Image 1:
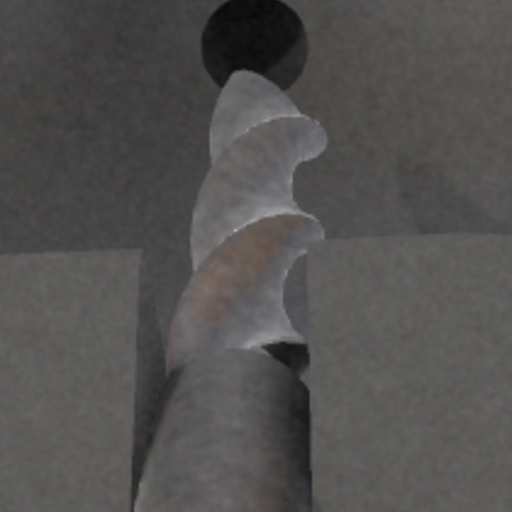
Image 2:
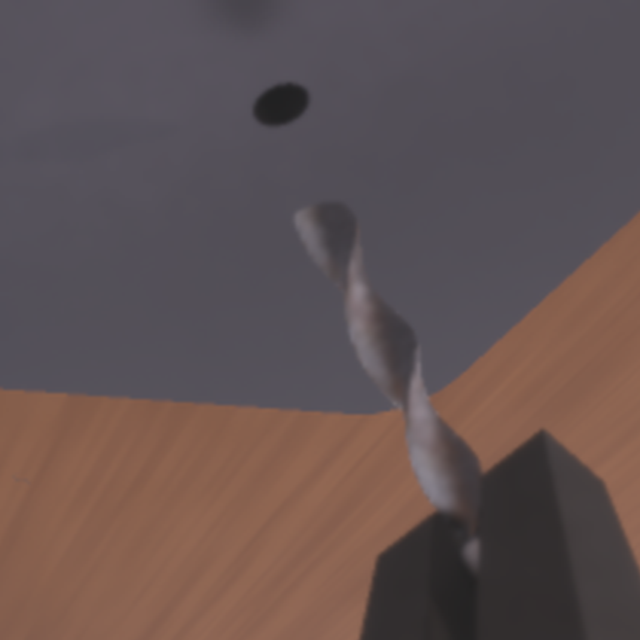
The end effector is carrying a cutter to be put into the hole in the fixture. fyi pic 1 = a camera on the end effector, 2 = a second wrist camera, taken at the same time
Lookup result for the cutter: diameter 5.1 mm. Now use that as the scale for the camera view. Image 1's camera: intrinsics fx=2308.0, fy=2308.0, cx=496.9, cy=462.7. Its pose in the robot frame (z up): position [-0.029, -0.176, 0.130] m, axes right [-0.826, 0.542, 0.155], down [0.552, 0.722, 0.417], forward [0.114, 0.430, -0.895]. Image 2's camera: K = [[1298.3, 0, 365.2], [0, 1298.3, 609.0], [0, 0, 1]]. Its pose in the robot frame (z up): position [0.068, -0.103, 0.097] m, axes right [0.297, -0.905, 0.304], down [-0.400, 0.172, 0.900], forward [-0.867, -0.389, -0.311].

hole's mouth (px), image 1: (254, 47)
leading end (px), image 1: (271, 115)
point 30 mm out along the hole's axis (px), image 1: (303, 251)
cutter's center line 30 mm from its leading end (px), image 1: (242, 368)
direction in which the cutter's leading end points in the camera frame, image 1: [-0.06, -0.41, 0.91]
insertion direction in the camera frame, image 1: [-0.16, -0.42, 0.90]
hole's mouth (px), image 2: (281, 105)
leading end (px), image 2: (320, 212)
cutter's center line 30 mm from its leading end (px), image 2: (462, 498)
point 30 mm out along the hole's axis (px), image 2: (385, 389)
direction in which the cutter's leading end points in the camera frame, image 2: [-0.38, -0.85, 0.35]
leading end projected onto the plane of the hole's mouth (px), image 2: (281, 105)
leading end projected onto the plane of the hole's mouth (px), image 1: (254, 47)
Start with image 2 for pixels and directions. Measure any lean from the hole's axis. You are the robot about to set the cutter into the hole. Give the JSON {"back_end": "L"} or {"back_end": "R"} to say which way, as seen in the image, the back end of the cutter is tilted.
{"back_end": "R"}
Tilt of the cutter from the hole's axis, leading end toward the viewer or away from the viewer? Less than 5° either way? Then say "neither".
neither
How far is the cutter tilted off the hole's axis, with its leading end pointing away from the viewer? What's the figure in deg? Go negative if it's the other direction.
+2
